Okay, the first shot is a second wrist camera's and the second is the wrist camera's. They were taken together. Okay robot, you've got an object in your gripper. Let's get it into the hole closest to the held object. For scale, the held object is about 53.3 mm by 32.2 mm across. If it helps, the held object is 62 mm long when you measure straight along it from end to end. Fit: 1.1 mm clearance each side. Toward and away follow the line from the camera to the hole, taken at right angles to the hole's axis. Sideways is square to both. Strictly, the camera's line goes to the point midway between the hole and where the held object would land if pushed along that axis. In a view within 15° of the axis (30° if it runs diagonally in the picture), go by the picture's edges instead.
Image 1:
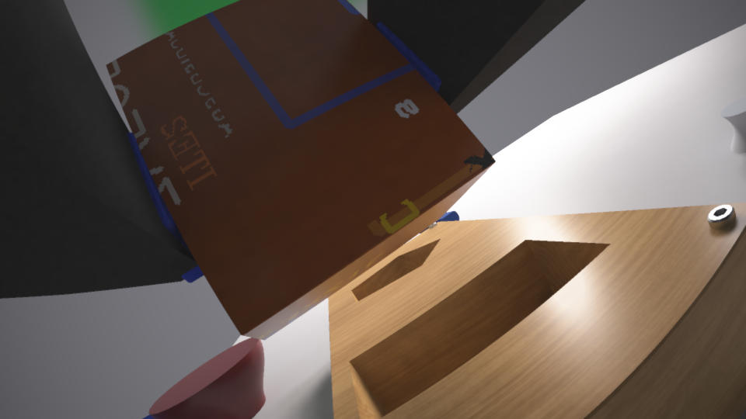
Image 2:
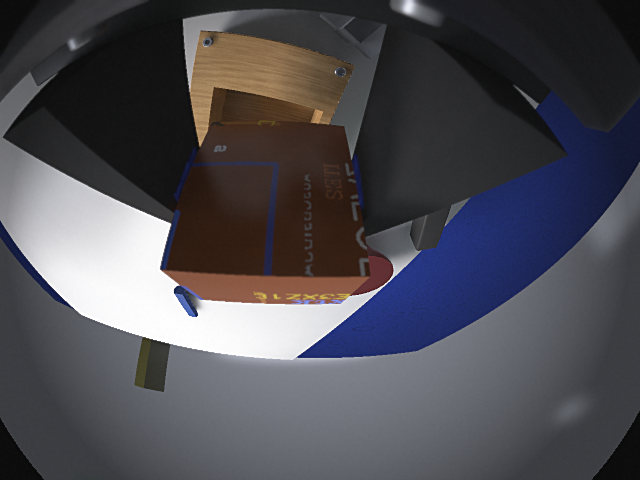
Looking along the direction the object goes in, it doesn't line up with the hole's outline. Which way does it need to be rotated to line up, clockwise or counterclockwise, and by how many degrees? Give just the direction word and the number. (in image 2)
clockwise 12.7
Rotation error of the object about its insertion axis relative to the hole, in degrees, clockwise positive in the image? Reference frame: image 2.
-12.7
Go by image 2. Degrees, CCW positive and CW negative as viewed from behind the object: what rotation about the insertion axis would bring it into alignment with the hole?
-12.7°
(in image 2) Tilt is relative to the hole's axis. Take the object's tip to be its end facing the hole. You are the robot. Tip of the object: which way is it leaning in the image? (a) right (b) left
b
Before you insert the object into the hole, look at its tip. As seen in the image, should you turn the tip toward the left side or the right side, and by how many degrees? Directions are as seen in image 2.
The right side, 3.4 degrees
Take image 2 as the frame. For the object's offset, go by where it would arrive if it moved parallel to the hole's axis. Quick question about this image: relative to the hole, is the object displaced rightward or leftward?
It's displaced rightward.
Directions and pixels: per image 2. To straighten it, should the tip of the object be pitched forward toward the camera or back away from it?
The tip should be pitched back away from the camera.
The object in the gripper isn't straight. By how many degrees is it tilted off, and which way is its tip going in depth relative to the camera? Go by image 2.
12.6°, tip toward the camera
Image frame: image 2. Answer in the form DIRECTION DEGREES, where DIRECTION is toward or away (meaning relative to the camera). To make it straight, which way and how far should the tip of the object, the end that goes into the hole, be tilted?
away 12.6
